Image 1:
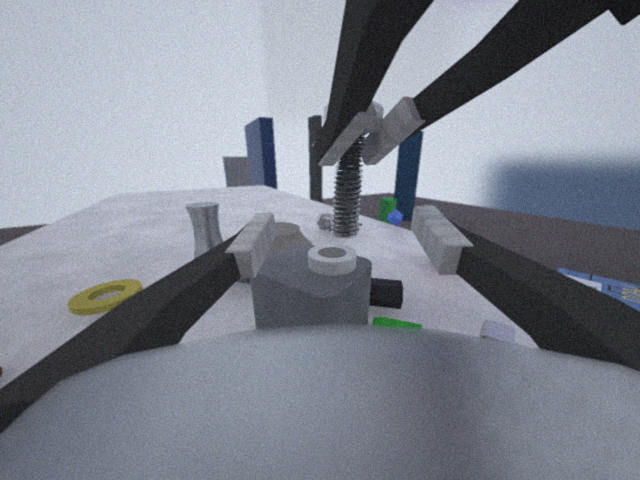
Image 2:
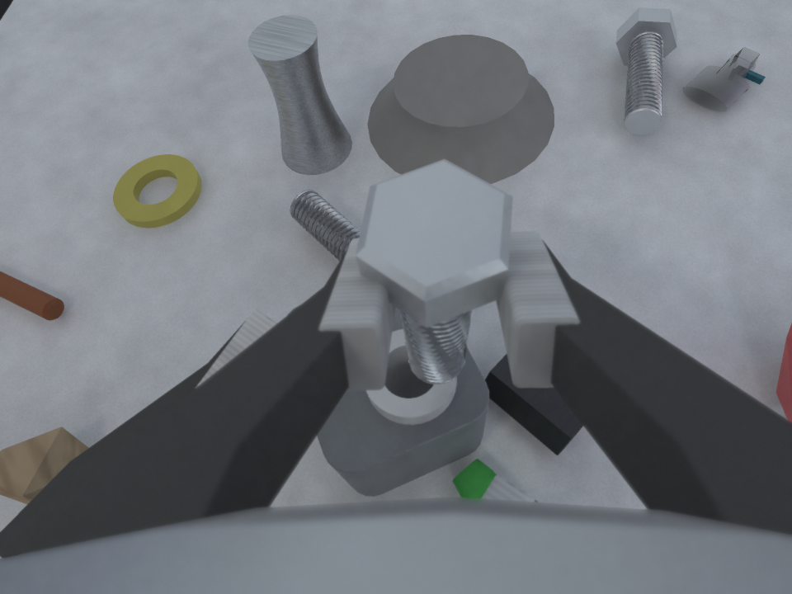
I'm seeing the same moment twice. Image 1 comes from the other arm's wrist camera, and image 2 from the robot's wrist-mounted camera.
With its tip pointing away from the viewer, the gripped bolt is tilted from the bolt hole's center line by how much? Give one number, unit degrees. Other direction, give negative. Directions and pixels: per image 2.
2.4
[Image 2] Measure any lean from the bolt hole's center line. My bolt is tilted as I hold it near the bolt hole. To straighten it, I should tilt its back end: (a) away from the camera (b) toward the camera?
a
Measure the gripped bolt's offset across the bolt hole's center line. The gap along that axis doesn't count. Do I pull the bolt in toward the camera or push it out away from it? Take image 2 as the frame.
Push it out away from the camera, 1.1 mm.
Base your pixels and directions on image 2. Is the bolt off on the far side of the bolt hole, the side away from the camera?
No
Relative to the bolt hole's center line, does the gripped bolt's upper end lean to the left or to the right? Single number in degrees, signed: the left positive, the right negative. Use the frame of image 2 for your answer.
-1.2
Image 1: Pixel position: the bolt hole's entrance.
[332, 252]
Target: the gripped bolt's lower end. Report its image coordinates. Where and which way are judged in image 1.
[344, 234]
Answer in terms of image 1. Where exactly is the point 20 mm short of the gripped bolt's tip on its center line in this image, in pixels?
[346, 199]
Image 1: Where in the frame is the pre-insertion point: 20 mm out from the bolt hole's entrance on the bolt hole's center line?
[332, 218]
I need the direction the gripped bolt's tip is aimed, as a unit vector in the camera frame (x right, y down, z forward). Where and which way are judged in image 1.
[-0.03, 0.94, 0.34]
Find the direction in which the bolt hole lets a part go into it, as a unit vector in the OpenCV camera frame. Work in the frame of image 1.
[0.01, 0.95, 0.32]
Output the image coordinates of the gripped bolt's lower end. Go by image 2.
[436, 358]
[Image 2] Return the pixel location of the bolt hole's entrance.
[409, 370]
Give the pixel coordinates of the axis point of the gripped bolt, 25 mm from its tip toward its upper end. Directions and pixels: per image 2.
[436, 321]
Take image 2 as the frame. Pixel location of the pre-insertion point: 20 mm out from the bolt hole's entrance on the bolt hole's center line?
[403, 343]
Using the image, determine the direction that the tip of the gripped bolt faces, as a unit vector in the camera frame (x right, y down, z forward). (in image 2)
[0.07, 0.44, 0.90]
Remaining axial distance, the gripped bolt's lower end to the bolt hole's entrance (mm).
9.5 mm
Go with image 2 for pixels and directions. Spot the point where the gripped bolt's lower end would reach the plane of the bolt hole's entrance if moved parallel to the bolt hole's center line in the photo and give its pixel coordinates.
[437, 370]
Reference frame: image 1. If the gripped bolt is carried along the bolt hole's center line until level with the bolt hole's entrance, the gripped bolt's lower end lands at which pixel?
[343, 249]
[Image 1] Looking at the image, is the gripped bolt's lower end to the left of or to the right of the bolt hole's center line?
Right
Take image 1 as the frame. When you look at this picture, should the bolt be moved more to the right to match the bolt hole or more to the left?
left
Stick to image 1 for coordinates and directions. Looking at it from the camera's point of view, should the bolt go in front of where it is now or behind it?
front
